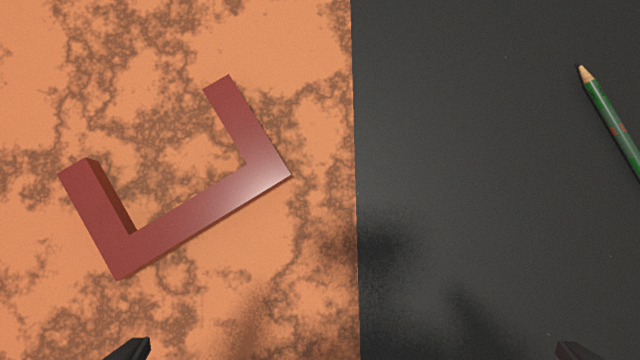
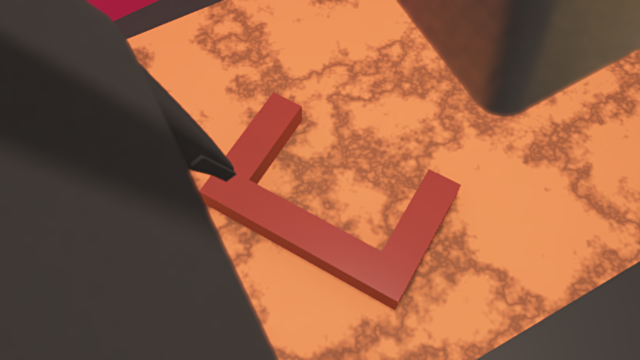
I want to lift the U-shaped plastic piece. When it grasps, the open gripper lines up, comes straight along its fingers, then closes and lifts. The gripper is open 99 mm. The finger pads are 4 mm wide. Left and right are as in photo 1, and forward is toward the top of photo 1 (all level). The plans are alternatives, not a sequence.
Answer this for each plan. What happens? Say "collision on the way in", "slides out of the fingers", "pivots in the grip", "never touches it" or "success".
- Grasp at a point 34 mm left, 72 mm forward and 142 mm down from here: never touches it
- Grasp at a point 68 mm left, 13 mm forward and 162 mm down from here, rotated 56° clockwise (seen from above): success
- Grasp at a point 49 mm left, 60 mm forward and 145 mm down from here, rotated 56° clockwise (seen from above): never touches it
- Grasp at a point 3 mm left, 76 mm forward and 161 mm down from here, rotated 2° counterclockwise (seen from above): collision on the way in
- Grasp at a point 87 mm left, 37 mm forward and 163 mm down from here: collision on the way in
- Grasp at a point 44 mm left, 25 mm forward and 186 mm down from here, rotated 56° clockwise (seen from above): collision on the way in
